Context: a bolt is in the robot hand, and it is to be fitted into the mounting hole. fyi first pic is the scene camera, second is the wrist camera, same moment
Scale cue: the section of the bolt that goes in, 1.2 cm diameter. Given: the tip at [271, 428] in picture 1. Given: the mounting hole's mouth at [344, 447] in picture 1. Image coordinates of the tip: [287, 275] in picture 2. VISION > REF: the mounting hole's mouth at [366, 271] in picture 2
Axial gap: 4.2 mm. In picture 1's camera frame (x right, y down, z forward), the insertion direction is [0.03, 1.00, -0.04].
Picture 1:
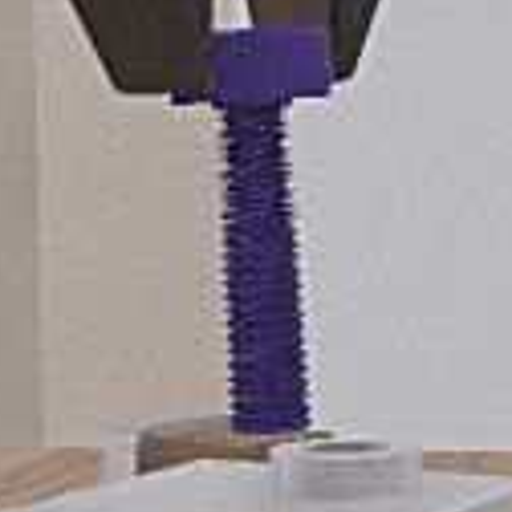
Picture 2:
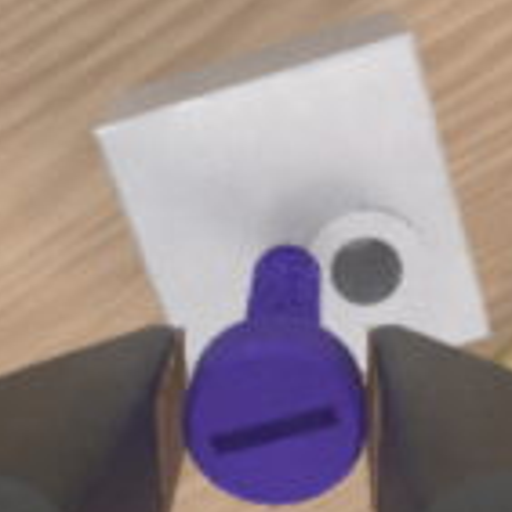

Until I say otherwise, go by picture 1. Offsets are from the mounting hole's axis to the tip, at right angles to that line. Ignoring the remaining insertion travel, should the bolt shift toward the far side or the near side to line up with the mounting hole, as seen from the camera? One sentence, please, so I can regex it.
It should shift toward the far side.
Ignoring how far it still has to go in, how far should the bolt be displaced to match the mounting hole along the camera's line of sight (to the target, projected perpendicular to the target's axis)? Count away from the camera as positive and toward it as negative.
+9 mm
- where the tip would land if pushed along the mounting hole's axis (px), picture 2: [286, 267]
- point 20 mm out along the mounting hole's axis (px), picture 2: [377, 314]
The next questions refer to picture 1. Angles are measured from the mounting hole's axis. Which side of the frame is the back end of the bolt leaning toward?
Left
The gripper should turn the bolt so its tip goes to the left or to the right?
So the tip goes to the left.
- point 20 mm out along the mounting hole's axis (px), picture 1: [341, 309]
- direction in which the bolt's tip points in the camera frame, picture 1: [0.06, 1.00, -0.01]
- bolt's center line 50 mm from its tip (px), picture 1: [250, 74]
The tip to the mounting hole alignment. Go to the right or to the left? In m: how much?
right, 0.010 m
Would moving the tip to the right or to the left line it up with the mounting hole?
right
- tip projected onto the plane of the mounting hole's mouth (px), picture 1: [272, 458]
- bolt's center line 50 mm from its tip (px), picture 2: [276, 407]
